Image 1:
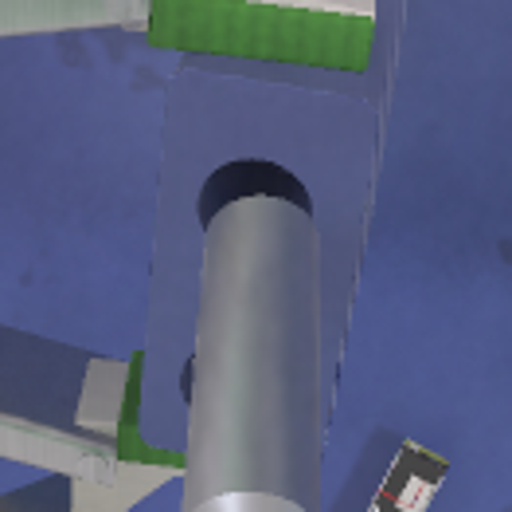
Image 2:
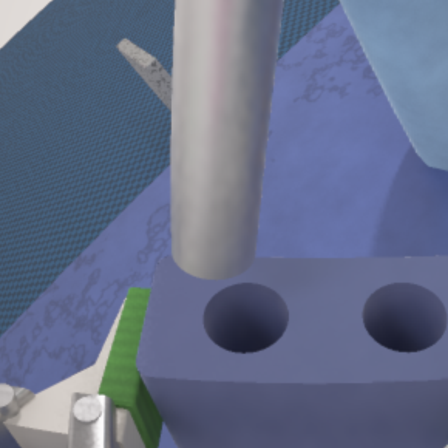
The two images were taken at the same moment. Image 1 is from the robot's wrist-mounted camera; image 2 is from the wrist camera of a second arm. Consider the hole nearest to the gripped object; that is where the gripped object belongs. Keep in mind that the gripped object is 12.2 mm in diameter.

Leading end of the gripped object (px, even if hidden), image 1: [262, 235]
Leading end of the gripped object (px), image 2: [213, 256]
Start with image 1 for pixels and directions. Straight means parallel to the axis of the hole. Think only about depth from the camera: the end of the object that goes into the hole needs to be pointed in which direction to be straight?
Away from the camera
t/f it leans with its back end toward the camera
false
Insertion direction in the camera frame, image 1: [0.15, -0.56, 0.81]
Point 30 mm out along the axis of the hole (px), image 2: [226, 177]
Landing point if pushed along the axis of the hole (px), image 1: [279, 185]
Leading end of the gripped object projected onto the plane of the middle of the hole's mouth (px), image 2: [222, 304]
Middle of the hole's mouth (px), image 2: [245, 316]
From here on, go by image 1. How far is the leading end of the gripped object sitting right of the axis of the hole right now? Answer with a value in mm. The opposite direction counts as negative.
1.6
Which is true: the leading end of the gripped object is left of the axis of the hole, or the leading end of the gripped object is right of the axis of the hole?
Right
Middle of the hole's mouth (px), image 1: [255, 211]
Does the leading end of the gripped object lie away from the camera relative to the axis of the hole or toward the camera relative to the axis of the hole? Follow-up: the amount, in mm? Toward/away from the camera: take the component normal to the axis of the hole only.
Toward, 4.3 mm
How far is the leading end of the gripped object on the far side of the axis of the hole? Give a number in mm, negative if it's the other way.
-4.3
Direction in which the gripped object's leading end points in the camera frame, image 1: [0.02, -0.68, 0.73]
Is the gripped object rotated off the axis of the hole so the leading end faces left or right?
Left
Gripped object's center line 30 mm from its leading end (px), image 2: [224, 65]
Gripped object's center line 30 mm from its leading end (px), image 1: [254, 434]
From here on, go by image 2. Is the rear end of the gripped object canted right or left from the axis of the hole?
Right
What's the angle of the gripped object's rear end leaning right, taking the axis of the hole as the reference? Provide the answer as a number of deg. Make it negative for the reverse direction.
9
